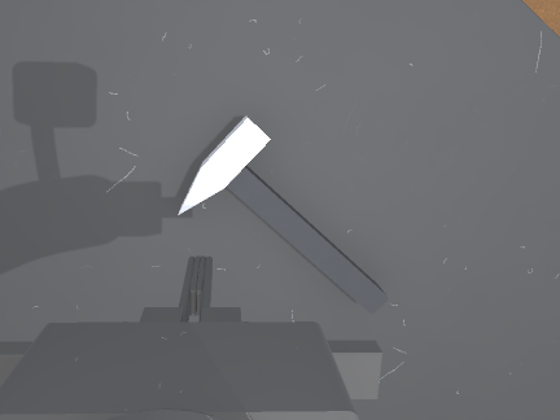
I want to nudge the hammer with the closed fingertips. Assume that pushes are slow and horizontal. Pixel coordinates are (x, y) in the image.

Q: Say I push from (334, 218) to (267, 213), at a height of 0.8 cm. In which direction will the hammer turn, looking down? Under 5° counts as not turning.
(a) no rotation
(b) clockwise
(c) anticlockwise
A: b
